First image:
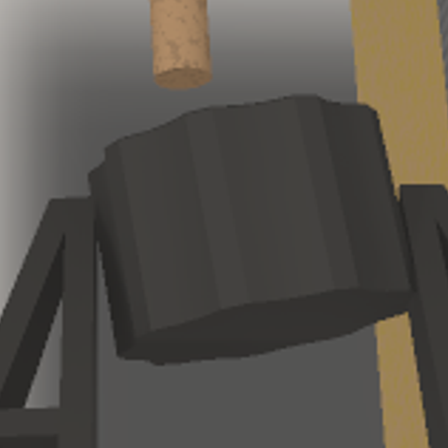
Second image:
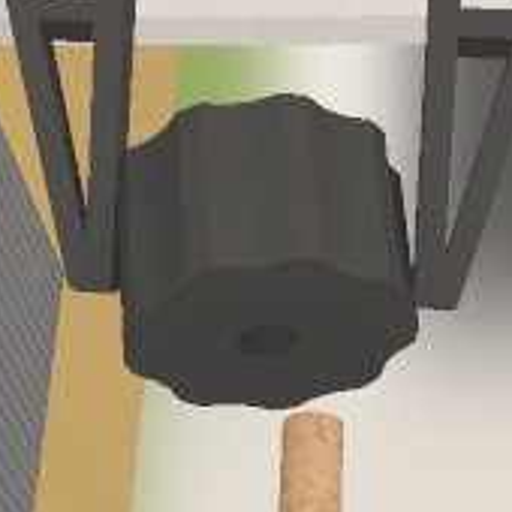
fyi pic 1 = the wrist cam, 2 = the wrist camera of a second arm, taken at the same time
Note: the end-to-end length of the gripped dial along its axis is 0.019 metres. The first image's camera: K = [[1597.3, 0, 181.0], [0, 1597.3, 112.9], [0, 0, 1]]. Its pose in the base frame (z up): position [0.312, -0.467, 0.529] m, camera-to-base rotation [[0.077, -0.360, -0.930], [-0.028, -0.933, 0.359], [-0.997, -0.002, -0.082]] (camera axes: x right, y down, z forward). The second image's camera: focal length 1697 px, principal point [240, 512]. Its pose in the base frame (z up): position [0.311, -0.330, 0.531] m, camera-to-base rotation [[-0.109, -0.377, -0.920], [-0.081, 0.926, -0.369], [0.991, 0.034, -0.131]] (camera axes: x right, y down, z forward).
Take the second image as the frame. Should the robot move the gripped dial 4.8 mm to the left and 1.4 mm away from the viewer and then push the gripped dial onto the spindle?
Not yet. That move goes the wrong way. Tilt the gripped dial's tail end 6° to the right and 3° toward the viewer, pivoting on its leading end. Move the gripped dial 4.8 mm to the right and 1.4 mm away from the viewer. Then slide it straight on.
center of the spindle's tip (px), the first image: [183, 78]
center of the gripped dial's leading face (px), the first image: [233, 147]
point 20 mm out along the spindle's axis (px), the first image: [195, 260]
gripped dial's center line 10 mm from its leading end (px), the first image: [252, 240]
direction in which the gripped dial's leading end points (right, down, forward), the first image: [-0.17, -0.94, 0.31]
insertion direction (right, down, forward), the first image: [-0.06, -0.93, 0.36]
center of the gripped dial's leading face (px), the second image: [269, 340]
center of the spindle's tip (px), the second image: [313, 424]
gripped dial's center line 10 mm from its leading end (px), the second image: [262, 258]
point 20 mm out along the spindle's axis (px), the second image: [319, 252]
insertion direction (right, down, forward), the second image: [-0.05, 0.93, -0.37]
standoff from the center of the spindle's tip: 8.6 mm
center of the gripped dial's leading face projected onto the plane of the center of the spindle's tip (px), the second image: [265, 417]
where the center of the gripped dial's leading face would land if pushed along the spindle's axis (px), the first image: [228, 70]
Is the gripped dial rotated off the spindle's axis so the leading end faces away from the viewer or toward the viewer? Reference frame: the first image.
toward
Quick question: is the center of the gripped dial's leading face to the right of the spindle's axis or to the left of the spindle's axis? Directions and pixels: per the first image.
right
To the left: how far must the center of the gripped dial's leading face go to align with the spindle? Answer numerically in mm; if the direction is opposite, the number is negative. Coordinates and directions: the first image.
4.8
